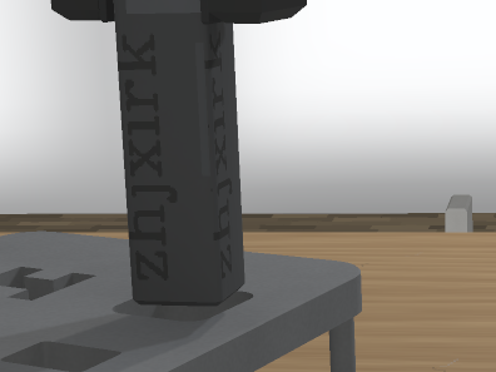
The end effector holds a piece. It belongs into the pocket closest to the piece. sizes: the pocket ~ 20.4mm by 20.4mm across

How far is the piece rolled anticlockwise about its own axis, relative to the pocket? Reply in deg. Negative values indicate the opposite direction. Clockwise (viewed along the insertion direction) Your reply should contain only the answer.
16.4
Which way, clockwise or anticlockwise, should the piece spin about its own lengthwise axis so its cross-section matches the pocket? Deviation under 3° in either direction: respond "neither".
clockwise
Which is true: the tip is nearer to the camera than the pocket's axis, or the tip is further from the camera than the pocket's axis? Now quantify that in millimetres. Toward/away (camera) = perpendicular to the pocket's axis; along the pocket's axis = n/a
nearer, 9.3 mm
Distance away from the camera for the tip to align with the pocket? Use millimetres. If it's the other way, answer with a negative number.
9.3
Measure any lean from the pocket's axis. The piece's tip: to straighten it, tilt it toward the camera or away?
Away, by 2.1°.
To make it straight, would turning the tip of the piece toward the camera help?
No
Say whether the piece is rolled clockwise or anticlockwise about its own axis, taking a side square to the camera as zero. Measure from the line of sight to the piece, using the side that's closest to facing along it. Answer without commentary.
clockwise
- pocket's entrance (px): x=183, y=302
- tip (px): x=190, y=295
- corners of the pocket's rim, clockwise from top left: x=102, y=311, x=170, y=283, x=261, y=293, x=198, y=323
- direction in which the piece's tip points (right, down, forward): [0.03, 0.97, 0.23]
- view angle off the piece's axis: 76.9°
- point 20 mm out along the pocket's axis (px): x=176, y=193
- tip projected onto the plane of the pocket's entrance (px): x=191, y=316
